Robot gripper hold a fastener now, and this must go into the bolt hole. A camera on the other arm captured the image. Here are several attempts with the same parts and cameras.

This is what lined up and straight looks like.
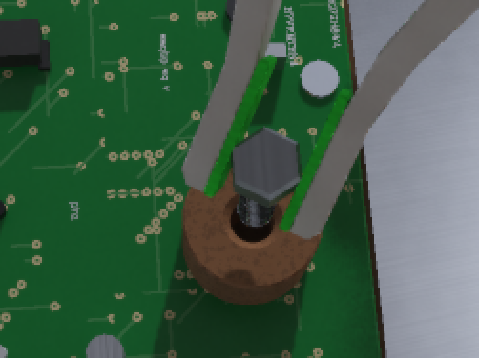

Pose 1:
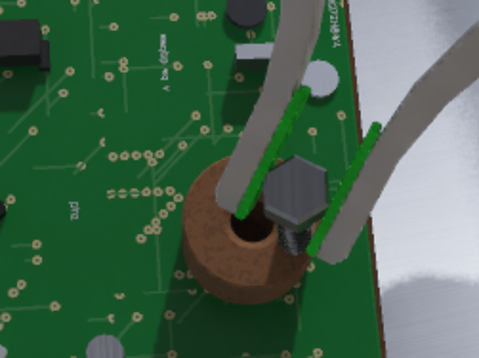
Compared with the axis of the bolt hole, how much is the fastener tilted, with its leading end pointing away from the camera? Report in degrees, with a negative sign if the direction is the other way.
-1

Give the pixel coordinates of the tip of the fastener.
[295, 237]

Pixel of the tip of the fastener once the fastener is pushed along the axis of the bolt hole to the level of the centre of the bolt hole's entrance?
[295, 238]

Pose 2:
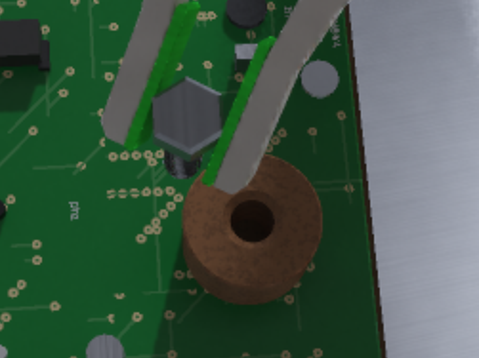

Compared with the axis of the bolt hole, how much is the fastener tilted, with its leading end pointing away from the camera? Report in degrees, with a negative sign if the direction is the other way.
3

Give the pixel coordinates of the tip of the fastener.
[182, 161]

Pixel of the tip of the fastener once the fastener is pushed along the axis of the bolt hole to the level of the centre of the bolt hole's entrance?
[182, 185]
